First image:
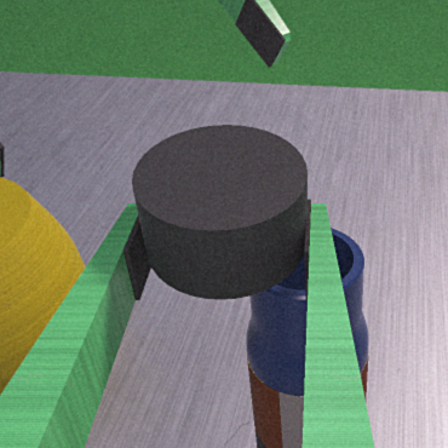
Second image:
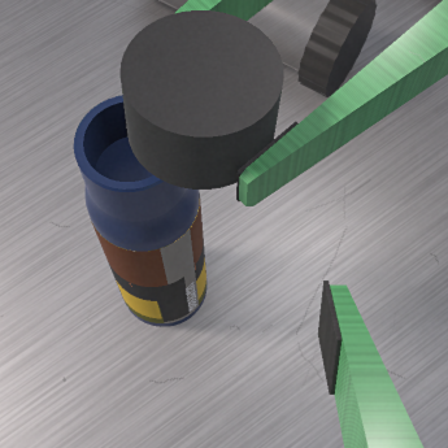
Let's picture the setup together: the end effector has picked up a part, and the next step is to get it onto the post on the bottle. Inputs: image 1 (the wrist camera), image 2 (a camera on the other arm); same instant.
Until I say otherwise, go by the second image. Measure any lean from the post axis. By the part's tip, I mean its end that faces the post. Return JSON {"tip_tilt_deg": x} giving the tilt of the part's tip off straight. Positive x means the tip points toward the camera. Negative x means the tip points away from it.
{"tip_tilt_deg": 5}

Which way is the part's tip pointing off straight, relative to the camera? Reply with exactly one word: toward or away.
toward

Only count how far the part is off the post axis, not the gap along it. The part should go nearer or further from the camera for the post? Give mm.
Further, 7.1 mm.

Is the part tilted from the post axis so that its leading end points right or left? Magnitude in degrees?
Left, 4°
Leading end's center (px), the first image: (227, 241)
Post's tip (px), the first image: (305, 257)
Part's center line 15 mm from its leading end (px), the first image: (222, 180)
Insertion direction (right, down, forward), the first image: [0.00, 0.80, 0.59]
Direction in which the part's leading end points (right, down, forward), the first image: [-0.04, 0.74, 0.67]
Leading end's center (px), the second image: (201, 128)
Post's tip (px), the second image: (129, 140)
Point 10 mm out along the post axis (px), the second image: (123, 115)
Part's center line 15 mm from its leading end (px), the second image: (202, 77)
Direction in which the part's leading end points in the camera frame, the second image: [-0.03, 0.41, 0.91]
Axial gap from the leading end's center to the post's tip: 11.4 mm
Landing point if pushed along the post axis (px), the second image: (203, 157)
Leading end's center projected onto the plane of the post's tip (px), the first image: (232, 285)
